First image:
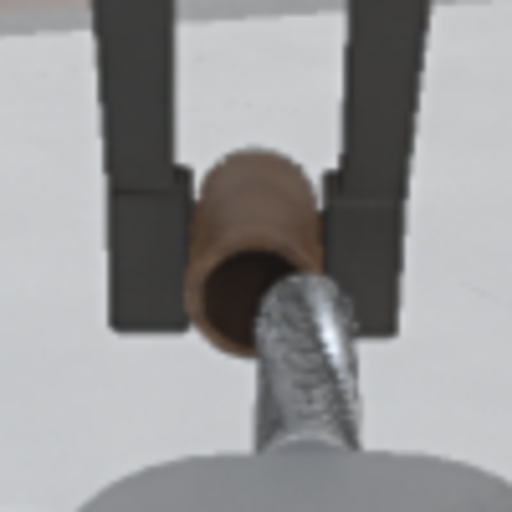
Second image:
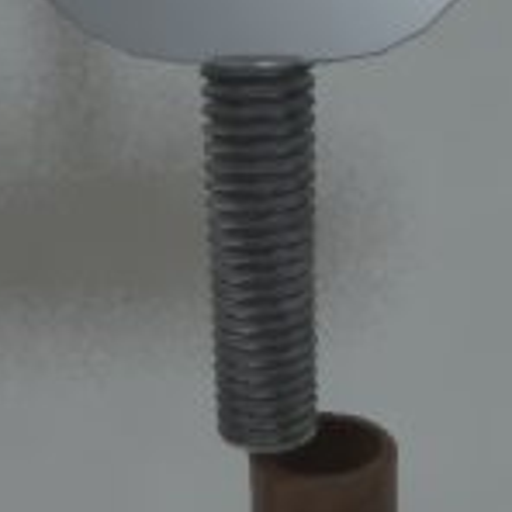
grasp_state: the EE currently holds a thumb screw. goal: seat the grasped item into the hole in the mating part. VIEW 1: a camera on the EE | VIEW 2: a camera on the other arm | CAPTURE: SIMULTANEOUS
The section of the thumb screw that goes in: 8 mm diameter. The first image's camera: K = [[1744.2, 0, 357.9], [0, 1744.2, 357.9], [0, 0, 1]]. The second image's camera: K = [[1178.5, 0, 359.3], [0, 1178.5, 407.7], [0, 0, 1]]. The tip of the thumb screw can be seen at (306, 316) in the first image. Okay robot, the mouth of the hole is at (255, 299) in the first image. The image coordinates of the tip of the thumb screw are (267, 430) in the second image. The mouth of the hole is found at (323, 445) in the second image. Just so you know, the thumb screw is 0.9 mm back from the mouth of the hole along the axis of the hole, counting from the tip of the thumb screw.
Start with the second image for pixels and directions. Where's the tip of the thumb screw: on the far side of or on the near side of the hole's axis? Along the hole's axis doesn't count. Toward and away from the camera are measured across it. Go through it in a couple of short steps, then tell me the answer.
The second image: tip at (267, 430), hole at (323, 445)
The first image: tip at (306, 316), hole at (255, 299)
Let g be the gap along the axis, d the offset away from the second image's camera, and s the offset to the right in the second image
s ≈ -4.3 mm
In the second image it looks 1.3 mm out along the axis: 0.87 g + 0.5 d + 0.01 s = 1.3
In the first image it looks 1.3 mm out along the axis: 0.39 g + 0.92 d + 0.02 s = 1.3
Solving: g = 0.9 mm, d = 1.1 mm
Final answer: Far side
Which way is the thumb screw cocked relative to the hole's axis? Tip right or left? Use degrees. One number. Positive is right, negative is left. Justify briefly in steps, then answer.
Tip at (267, 430)
30 mm back along its center line: (256, 32)
If it were straight, that would be at (248, 32)
The difference has a component of 8.1 px right
At about 15.2 px/mm, that's 8.1 / 15.2 = 0.5 mm
Its rear end leans asin(0.5 / 30) = 1° that way, so its tip points left
Final answer: -1
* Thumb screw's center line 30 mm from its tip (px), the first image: (308, 491)
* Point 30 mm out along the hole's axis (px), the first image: (253, 471)
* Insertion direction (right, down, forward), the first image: [-0.05, -0.42, 0.91]
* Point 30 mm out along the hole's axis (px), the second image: (313, 48)
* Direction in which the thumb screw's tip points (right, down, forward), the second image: [-0.01, 0.88, 0.47]
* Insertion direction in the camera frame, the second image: [0.01, 0.88, 0.47]
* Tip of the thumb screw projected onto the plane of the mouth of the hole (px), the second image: (268, 440)
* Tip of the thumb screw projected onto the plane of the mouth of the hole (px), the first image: (306, 311)
